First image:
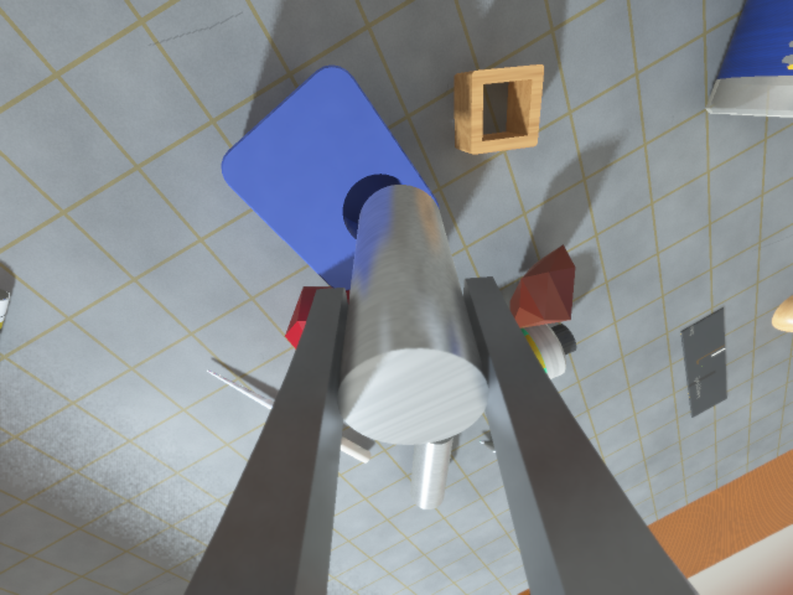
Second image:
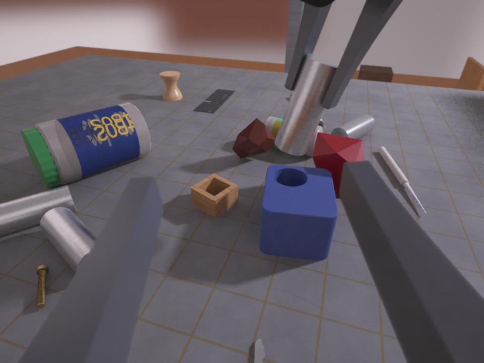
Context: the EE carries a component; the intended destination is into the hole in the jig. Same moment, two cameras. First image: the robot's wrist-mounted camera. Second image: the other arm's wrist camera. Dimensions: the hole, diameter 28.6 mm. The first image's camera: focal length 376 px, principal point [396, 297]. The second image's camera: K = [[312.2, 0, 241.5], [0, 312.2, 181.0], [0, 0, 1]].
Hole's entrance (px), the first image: [379, 211]
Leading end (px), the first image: [400, 224]
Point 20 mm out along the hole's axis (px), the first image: [390, 227]
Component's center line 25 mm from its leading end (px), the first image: [403, 267]
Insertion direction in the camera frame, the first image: [-0.22, -0.46, 0.86]
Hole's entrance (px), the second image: [290, 177]
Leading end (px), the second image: [290, 146]
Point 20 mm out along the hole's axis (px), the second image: [293, 156]
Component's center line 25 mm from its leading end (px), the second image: [301, 118]
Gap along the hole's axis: 30.0 mm
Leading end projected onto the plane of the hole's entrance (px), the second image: [286, 178]
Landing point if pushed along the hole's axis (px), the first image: [382, 201]
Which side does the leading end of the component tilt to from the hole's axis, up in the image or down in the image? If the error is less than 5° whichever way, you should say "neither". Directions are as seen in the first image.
Up
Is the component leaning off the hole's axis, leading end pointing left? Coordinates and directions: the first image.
No
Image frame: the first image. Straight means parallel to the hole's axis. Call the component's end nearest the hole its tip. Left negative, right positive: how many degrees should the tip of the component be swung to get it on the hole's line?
-11°
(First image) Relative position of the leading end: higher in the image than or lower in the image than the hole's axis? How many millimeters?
3.8 mm higher
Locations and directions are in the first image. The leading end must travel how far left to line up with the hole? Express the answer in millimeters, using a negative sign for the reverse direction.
1.1
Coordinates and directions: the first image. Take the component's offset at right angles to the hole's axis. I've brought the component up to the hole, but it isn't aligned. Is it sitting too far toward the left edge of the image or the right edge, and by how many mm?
The right edge, 1.1 mm
